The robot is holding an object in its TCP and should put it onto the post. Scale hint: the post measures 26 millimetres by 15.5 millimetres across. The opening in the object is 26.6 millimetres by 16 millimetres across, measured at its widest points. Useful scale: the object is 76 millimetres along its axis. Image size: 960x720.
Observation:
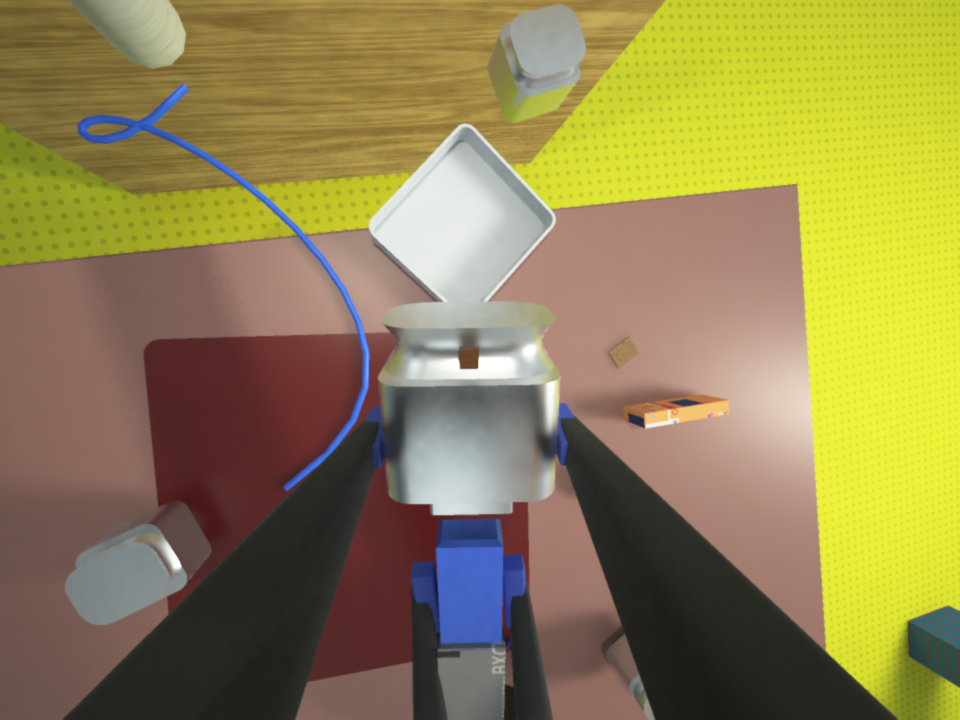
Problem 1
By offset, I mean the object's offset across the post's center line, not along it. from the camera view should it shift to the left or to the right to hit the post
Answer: to the left
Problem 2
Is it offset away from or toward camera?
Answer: Away
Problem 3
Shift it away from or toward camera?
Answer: Toward
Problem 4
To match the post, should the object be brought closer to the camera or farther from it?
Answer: Closer
